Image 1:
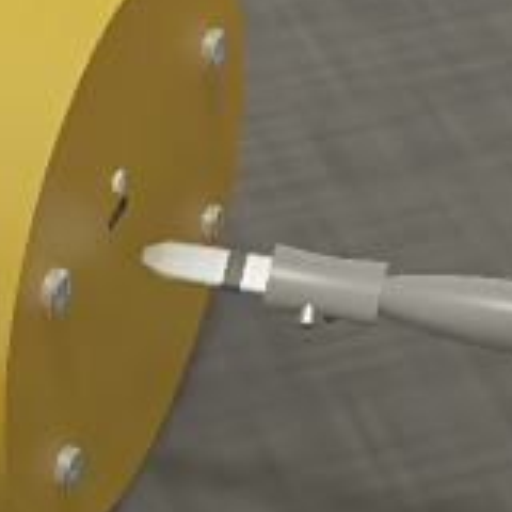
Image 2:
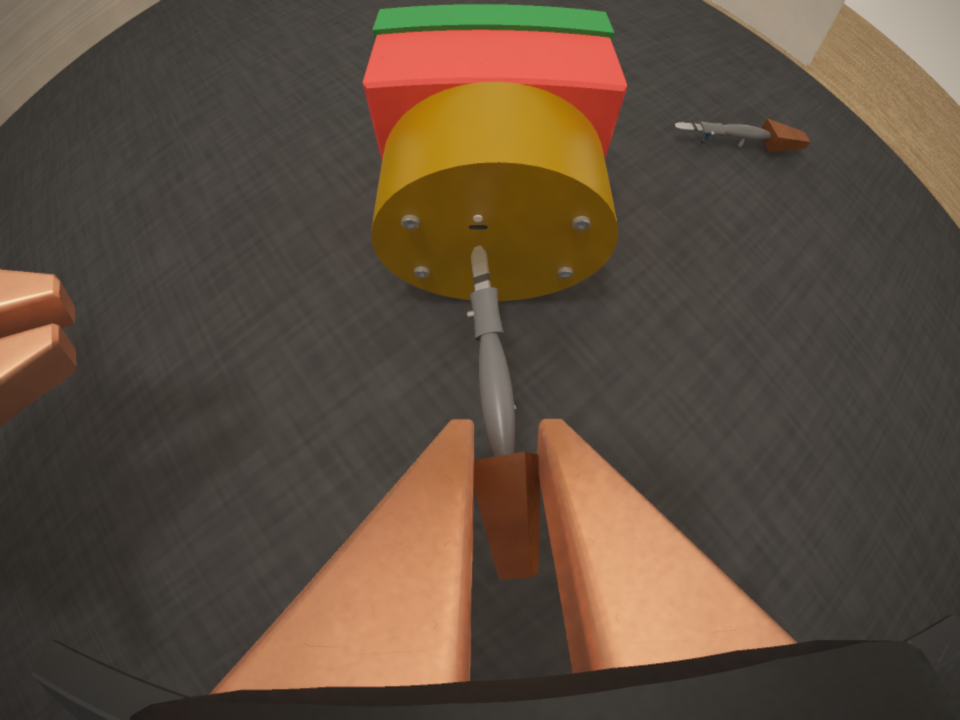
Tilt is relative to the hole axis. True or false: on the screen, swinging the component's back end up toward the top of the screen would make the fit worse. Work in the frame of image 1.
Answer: True
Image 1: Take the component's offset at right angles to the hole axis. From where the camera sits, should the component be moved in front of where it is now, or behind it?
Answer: in front
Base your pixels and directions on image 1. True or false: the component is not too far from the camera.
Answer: False
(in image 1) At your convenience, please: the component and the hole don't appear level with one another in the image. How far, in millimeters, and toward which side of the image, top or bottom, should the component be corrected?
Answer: Toward the top, 3 mm
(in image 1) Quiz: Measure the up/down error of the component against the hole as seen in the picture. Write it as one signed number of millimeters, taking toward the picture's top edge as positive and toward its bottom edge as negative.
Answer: -3 mm
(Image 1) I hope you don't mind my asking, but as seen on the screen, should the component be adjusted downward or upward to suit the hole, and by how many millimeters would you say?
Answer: Upward, 3 mm
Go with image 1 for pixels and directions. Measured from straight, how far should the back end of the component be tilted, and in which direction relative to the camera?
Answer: 4°, toward the camera
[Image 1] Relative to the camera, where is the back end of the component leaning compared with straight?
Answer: Away from the camera
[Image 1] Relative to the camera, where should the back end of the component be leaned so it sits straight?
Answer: Toward the camera
